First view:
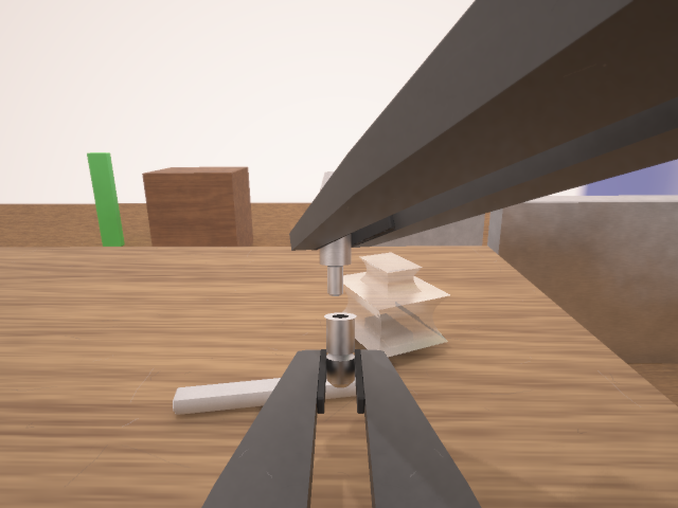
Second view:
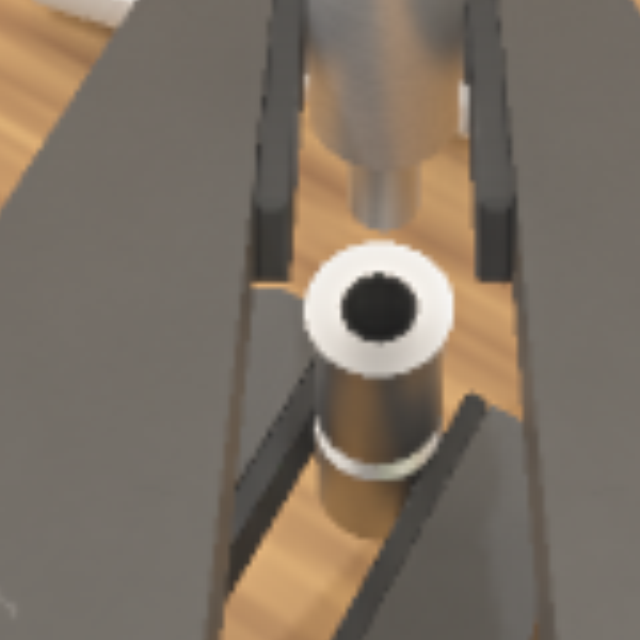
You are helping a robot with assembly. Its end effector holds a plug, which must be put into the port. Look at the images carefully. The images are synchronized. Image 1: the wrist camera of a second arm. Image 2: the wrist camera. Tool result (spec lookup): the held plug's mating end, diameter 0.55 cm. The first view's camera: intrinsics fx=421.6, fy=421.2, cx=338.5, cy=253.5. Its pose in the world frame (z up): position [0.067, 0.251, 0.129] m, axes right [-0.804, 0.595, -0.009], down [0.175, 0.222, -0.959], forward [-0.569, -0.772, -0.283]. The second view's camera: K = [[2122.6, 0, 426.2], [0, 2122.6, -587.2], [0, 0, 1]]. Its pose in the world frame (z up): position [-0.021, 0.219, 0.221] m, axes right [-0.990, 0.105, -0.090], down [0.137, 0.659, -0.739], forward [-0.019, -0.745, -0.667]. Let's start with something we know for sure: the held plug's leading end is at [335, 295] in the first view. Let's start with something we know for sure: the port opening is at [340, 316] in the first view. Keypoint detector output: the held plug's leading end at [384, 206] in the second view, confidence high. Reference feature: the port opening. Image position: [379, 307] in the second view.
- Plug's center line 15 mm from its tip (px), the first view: [335, 252]
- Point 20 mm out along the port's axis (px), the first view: [340, 258]
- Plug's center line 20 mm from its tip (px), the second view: [385, 18]
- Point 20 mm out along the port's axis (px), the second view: [380, 127]
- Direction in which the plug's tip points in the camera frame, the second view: [-0.02, 0.84, 0.53]
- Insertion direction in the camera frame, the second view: [-0.02, 0.84, 0.53]
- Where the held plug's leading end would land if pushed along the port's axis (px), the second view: [383, 263]
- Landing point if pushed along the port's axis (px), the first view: [335, 314]
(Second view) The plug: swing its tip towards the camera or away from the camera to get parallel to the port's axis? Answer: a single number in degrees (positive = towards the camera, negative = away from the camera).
0
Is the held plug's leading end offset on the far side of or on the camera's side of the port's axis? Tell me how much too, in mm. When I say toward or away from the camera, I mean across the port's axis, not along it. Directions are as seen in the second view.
Far side, 4 mm
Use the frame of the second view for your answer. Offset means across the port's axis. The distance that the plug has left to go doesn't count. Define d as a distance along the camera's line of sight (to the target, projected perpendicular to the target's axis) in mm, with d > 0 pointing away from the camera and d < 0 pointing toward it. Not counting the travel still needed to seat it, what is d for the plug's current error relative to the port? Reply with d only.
4
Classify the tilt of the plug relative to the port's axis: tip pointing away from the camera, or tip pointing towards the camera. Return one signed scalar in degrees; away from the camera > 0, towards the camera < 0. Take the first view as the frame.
0
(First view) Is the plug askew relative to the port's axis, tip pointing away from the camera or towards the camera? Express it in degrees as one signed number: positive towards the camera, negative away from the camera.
0
